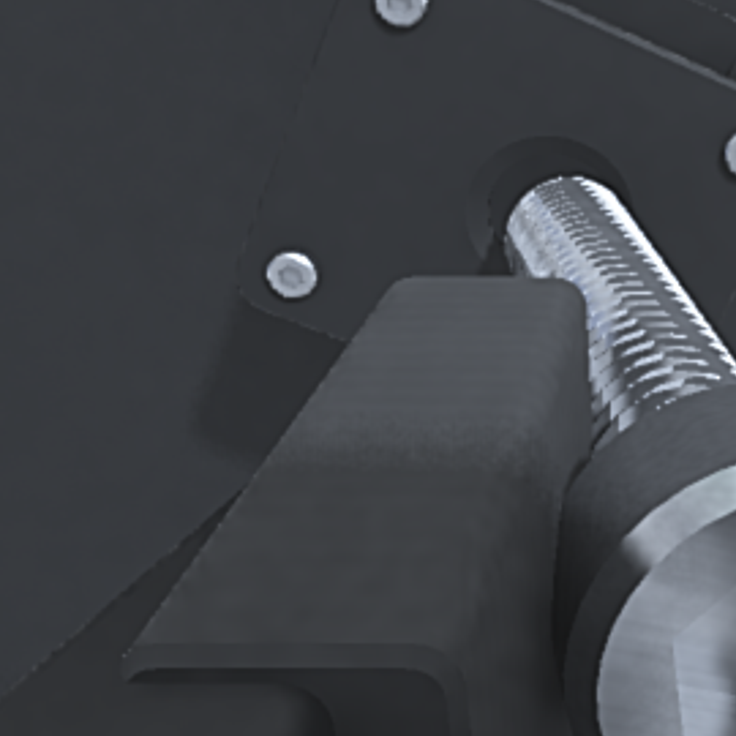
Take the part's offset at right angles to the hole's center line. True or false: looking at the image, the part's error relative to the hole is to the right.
True
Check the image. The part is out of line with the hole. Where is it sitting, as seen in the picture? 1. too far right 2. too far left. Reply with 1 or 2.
1
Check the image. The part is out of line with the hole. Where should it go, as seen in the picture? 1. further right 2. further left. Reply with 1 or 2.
2
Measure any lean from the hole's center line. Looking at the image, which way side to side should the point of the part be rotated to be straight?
Right
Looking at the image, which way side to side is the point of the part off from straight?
Left
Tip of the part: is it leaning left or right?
Left.
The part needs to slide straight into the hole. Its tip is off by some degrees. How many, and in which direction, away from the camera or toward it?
7 degrees, away from the camera.
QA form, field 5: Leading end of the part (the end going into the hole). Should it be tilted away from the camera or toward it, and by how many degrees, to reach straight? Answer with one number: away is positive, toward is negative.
-7°
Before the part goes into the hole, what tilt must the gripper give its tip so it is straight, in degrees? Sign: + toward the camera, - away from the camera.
+7°
